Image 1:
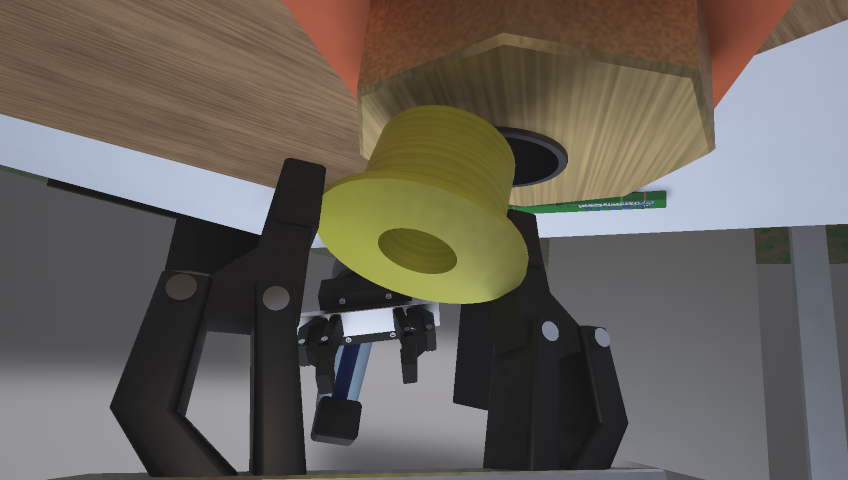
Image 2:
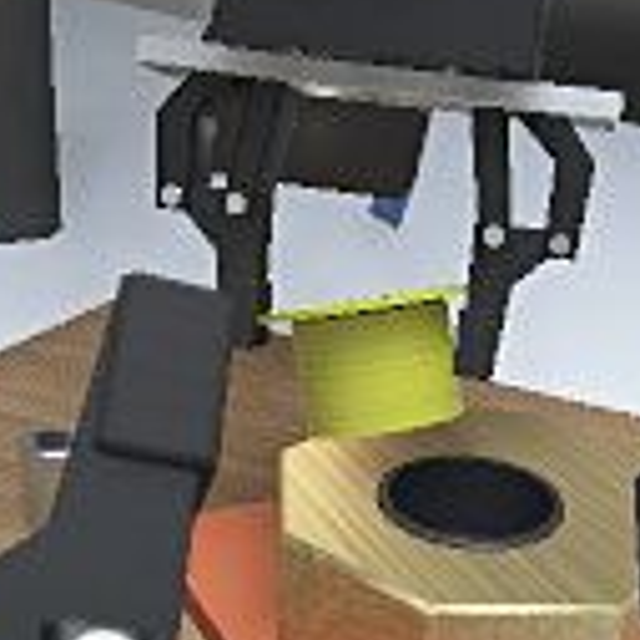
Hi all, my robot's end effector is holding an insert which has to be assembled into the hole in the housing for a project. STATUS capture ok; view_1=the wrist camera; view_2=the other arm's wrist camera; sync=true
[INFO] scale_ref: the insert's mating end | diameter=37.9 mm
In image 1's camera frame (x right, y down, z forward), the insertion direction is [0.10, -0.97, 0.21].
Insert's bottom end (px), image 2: (387, 423)
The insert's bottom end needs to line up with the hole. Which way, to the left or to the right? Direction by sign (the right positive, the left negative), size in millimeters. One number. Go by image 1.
15
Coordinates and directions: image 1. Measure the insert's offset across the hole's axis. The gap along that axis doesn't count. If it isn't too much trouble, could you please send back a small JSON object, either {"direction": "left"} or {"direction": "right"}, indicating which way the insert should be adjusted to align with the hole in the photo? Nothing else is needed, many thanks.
{"direction": "right"}
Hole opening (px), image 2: (471, 496)
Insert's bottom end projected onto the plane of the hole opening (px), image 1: (448, 129)
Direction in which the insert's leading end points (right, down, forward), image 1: [0.25, -0.81, 0.52]
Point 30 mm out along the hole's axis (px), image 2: (484, 377)
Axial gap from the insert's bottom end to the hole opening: 10 mm
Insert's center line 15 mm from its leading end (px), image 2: (376, 361)
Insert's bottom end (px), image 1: (445, 162)
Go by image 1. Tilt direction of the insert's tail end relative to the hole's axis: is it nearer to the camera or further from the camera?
Nearer
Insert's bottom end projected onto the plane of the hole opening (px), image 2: (384, 459)
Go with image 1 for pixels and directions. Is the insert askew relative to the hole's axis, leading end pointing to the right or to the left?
Right
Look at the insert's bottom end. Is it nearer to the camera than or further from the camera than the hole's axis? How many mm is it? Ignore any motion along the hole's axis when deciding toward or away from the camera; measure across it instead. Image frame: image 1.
22 mm nearer
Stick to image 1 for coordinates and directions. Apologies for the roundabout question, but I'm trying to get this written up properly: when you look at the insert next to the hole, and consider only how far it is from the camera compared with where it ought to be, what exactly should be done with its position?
Move it farther from the camera
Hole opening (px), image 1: (495, 164)
